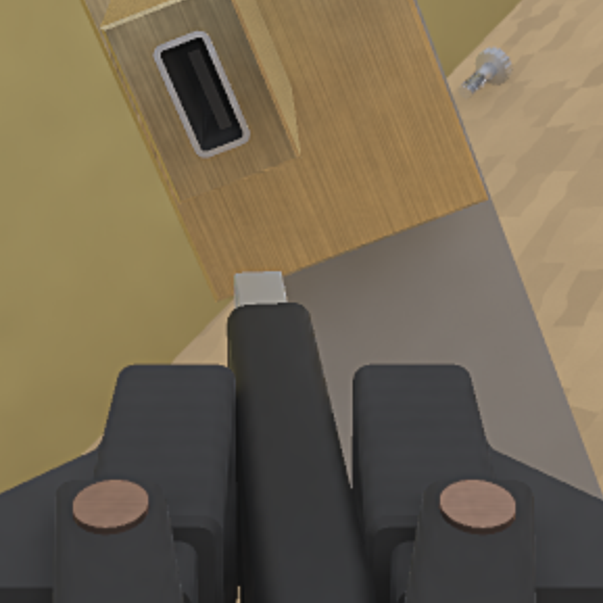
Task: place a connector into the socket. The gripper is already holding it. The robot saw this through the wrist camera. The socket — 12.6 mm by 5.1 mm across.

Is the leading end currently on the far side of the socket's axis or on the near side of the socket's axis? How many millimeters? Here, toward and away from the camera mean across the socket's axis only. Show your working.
Leading end at [258, 328], socket at [202, 94]
Gap along the axis ≈ 23.3 mm
Pushed straight in, it lands at [254, 226]
Its miss has a component of 130.9 px to the far side
Scale that way ≈ 8.43 px/mm
Offset = 130.9 / 8.43 = 15.5 mm
Answer: Far side, 15.5 mm

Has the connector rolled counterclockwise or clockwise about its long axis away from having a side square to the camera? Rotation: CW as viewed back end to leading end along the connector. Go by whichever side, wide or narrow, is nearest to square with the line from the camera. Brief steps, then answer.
Across its leading end, its midline runs from [234, 329] to [281, 327]
Square to the camera, that would run from [234, 332] to [281, 324]
So it's rolled about 7° clockwise
Answer: Clockwise

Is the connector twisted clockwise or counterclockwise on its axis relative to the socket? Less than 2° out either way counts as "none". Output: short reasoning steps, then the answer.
Across its leading end, its midline runs from [234, 329] to [281, 327]
Matched to the socket, that would run from [236, 337] to [280, 319]
So it's rolled about 21° clockwise
Answer: Clockwise

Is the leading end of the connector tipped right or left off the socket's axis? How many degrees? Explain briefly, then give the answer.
Leading end at [258, 328]
30 mm back along its center line: [289, 532]
If it were straight, that would be at [265, 533]
The difference has a component of 24.0 px right
At about 13.78 px/mm, that's 24.0 / 13.78 = 1.7 mm
Its back end leans asin(1.7 / 30) = 3° that way, so its leading end points left
Answer: Left, 3°
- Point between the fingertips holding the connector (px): [294, 481]
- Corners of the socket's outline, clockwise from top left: [158, 52], [201, 35], [245, 136], [202, 153]
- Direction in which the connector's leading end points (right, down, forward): [-0.10, -0.25, 0.96]
